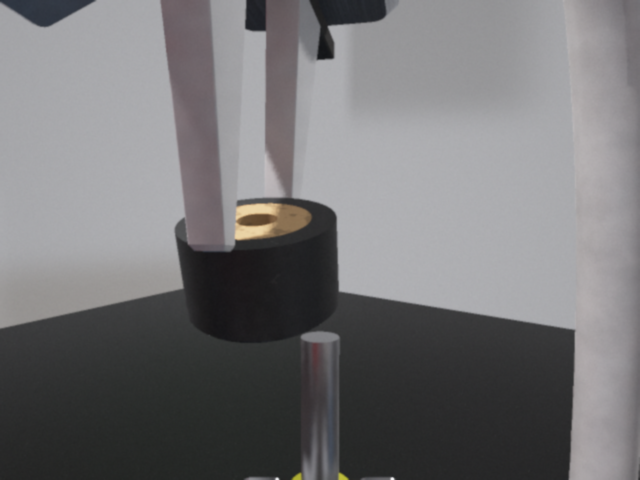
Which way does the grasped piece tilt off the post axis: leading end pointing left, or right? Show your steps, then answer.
Leading end at (264,303)
10 mm back along its center line: (260,258)
If it were straight, that would be at (264,254)
The difference has a component of 2.9 px left
At about 5.07 px/mm, that's 2.9 / 5.07 = 0.6 mm
Its back end leans asin(0.6 / 10) = 3° that way, so its leading end points right
=> right

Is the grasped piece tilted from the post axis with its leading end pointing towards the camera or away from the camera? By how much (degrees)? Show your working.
If it were straight, the grasped piece would be seen about 78° from end-on
It's seen about 62° from end-on
Its back end leans 78 - 62 = 16° towards the camera, so its leading end points away from the camera
=> away, 16°

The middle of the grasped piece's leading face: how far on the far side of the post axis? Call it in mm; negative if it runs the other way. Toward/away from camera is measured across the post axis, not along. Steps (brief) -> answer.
Leading end at (264,303), post at (320,336)
Gap along the axis ≈ 5.5 mm
Pushed straight on, it lands at (264,330)
Its miss has a component of 7.4 px away from the camera
Scale that way ≈ 1.4 px/mm
Offset = 7.4 / 1.4 = 5.3 mm
=> +5.3

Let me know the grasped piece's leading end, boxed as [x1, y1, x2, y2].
[188, 272, 338, 345]

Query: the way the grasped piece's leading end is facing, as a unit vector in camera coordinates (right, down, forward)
[0.04, 0.93, 0.36]

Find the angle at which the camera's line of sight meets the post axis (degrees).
74°

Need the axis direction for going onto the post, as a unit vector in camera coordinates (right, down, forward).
[0.00, 1.00, 0.09]
